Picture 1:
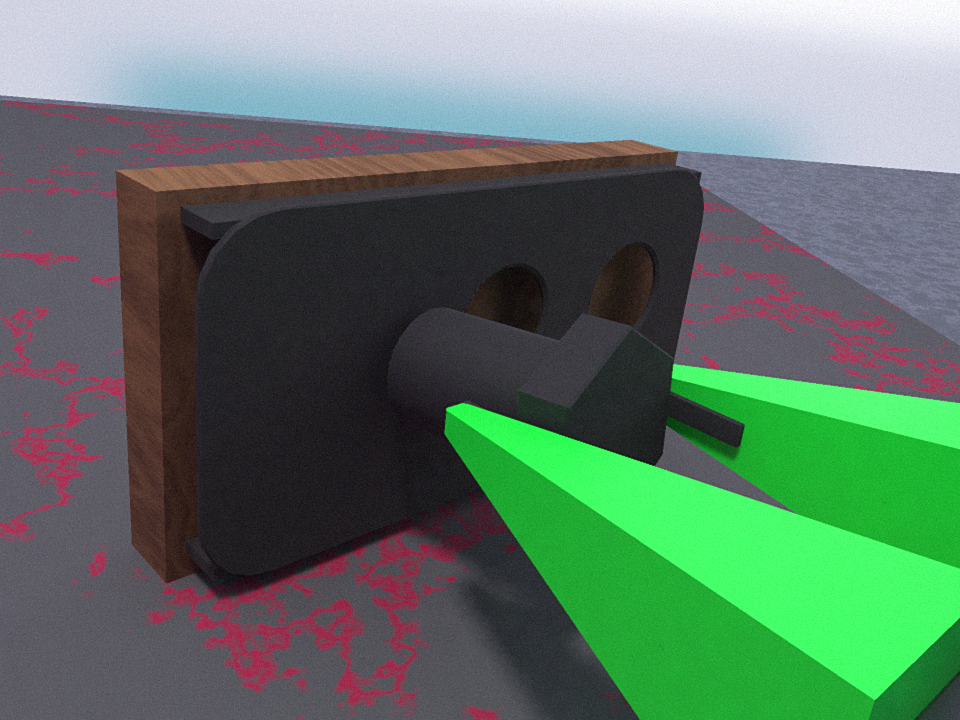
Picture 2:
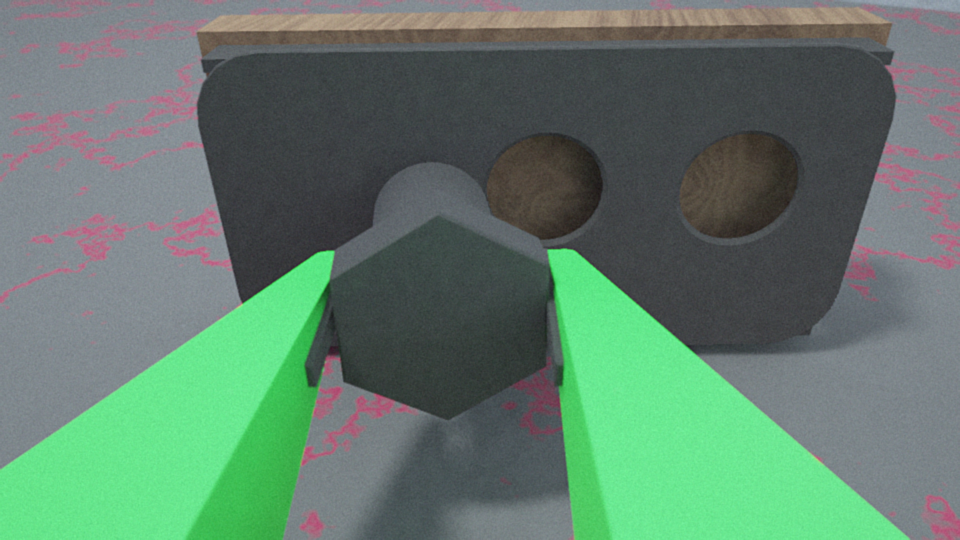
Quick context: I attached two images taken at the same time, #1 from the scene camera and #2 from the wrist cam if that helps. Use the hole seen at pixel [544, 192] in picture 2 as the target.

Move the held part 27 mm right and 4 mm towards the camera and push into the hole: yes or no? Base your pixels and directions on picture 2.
No. Swing the held part's back end 6.5° left and 5.0° away from the camera, pivoting on its tip. Then make that move, and guide it straight in.
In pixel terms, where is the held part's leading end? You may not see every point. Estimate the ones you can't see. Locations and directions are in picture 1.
(425, 365)
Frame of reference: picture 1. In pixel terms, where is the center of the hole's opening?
(505, 322)
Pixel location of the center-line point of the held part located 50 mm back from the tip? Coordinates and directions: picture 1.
(617, 432)
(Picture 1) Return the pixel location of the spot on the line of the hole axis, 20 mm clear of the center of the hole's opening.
(567, 351)
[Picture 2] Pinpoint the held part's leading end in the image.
(431, 214)
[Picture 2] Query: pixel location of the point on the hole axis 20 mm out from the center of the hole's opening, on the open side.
(551, 233)
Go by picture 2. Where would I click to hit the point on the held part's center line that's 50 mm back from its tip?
(443, 323)
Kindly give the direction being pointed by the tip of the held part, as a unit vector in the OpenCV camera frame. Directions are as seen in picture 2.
[-0.10, -0.45, 0.89]
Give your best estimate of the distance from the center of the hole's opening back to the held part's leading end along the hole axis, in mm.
3 mm
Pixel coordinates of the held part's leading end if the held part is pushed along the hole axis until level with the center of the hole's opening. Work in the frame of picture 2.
(432, 209)
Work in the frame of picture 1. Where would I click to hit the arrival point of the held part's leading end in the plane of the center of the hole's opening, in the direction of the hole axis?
(417, 360)
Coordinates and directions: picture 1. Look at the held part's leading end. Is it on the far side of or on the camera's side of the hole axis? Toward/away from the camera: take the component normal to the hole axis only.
camera's side
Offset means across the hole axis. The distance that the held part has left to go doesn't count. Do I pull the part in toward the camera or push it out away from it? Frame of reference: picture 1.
Push it out away from the camera, 21 mm.
